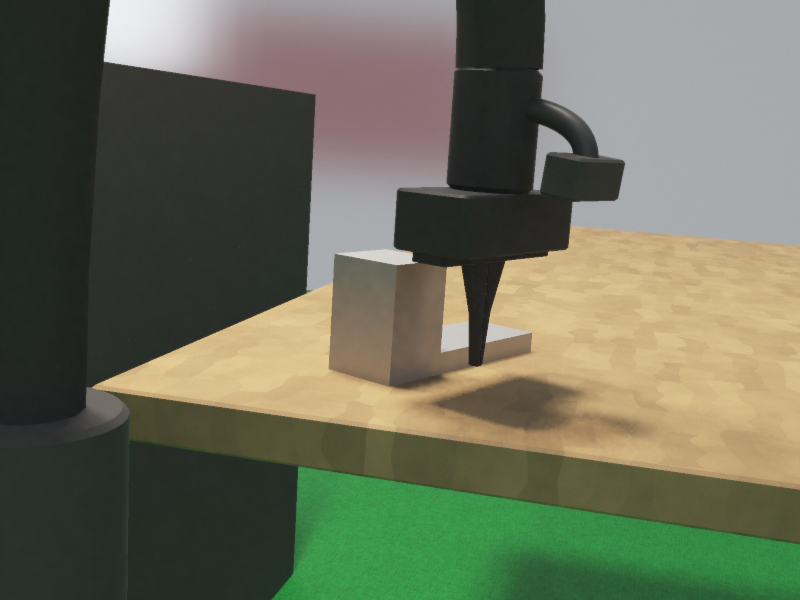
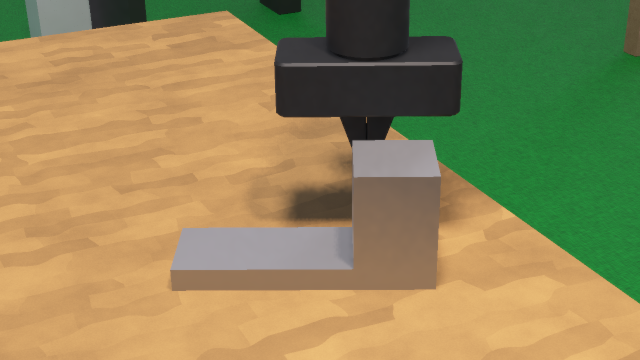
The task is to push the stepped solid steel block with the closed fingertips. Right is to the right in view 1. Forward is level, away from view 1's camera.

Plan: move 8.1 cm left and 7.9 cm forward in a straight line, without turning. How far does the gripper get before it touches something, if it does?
About 3.1 cm
